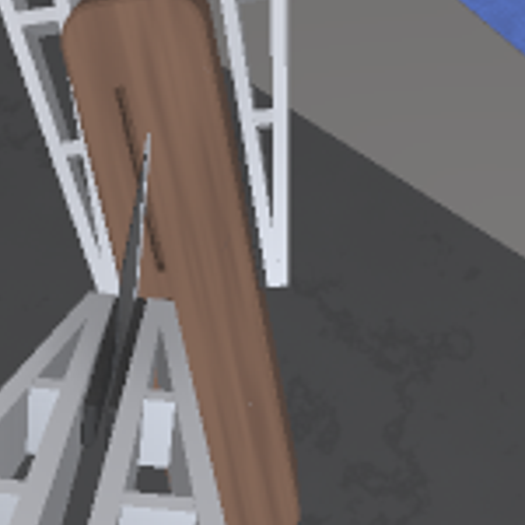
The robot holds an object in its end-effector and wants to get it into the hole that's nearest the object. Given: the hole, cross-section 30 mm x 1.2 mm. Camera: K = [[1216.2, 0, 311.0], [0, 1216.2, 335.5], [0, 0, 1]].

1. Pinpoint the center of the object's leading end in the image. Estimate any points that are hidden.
[141, 226]
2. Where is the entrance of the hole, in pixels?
[140, 183]
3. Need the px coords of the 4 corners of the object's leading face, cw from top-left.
[147, 137], [150, 137], [136, 310], [133, 310]
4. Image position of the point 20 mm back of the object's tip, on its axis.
[133, 276]
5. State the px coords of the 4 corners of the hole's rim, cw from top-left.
[115, 89], [123, 88], [164, 270], [157, 271]
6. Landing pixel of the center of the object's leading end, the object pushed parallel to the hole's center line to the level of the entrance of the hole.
[146, 209]
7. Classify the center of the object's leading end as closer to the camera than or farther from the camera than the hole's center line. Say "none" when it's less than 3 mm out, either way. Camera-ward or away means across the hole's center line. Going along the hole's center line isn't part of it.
farther
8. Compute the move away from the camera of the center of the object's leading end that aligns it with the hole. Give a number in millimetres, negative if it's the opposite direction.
-3.8
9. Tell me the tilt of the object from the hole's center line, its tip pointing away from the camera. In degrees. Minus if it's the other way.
1
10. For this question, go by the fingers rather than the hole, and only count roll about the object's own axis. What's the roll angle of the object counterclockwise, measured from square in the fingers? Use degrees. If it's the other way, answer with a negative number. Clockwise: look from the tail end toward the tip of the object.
0
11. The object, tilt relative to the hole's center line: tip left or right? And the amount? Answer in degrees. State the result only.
2° left
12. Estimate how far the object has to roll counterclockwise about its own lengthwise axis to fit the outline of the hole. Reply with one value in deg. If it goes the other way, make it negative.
17
